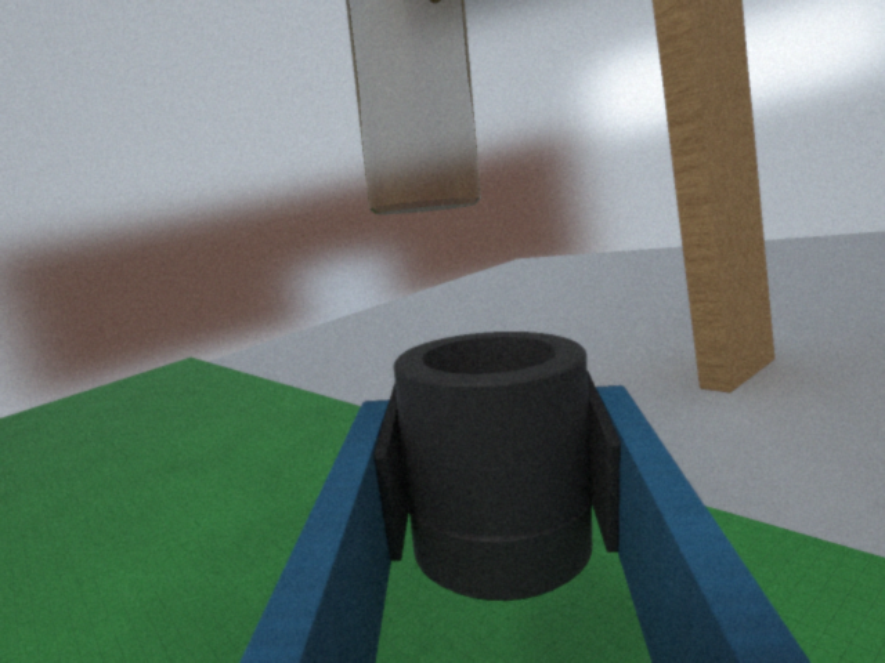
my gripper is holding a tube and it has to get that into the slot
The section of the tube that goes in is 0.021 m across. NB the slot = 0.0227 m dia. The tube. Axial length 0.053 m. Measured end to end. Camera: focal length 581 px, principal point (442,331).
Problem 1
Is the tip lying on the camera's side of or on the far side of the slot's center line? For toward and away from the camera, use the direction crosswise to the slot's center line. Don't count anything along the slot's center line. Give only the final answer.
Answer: Far side
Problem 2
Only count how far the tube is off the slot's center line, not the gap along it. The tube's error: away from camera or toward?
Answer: Away from the camera.
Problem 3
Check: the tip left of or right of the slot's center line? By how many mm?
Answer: Left, 9.0 mm
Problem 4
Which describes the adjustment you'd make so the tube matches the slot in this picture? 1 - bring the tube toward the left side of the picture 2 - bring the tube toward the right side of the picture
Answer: 2
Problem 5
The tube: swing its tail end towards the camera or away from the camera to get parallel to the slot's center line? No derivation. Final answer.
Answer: Towards
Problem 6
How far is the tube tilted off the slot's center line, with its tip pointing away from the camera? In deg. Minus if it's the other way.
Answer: -4
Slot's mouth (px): (488,353)
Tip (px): (425,209)
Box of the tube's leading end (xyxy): [375, 203, 475, 214]
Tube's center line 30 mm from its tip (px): (409,39)
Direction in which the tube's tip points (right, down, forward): [0.09, 0.98, 0.16]
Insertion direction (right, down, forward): [0.09, 0.97, 0.22]
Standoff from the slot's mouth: 24.4 mm
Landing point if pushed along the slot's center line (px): (437,335)
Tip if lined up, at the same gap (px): (477,206)
